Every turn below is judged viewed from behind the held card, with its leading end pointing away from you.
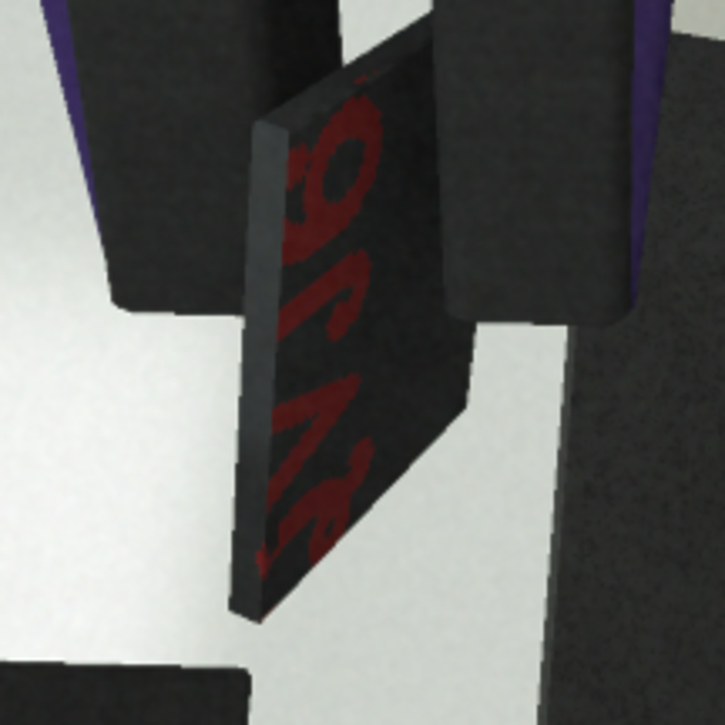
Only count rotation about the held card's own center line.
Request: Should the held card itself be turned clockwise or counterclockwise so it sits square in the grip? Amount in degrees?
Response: Counterclockwise, 22°

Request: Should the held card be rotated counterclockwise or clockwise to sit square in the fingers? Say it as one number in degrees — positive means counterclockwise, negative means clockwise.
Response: +22
